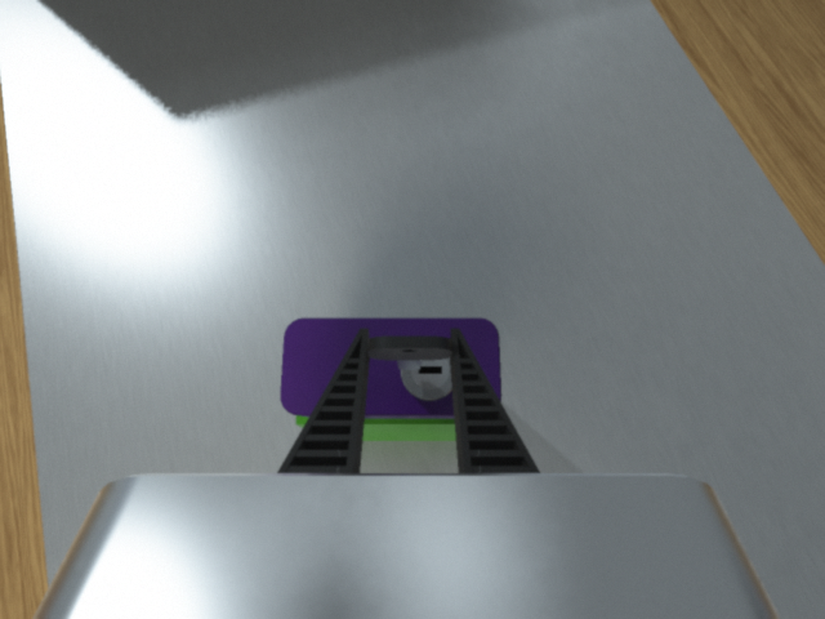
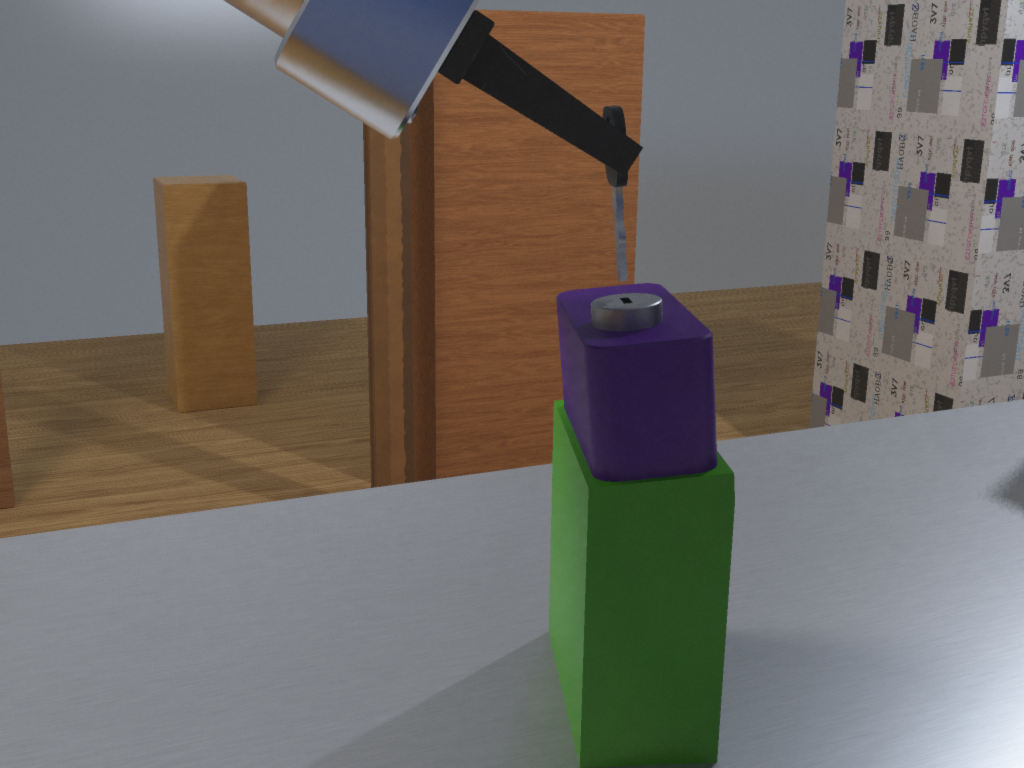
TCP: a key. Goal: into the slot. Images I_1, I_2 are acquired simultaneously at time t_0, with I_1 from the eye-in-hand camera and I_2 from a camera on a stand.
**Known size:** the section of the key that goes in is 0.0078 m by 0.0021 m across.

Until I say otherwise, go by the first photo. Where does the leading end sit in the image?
(410, 367)

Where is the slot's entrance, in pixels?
(430, 369)

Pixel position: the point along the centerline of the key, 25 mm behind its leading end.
(409, 356)

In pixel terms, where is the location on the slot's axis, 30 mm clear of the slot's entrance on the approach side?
(433, 358)

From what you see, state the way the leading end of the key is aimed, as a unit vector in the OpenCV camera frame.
[0.00, 0.23, 0.97]

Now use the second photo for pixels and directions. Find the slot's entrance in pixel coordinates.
(626, 300)

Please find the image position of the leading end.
(622, 280)

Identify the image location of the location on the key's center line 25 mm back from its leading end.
(617, 196)

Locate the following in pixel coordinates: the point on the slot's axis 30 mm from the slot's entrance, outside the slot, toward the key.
(620, 198)

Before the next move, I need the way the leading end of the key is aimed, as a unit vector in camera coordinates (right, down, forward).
[0.08, 0.96, 0.28]

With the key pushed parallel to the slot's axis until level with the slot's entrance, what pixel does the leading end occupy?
(623, 295)

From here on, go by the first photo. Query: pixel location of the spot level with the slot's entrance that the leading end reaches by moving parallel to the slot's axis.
(410, 368)

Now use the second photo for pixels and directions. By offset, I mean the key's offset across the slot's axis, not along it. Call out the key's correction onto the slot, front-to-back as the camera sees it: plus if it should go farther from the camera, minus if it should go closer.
-7.0 mm

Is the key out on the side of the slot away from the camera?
Yes
